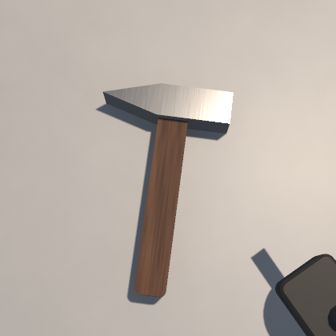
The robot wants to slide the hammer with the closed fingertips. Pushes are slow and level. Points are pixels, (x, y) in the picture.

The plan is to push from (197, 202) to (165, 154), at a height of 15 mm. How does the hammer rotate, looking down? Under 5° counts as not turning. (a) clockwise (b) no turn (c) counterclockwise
a
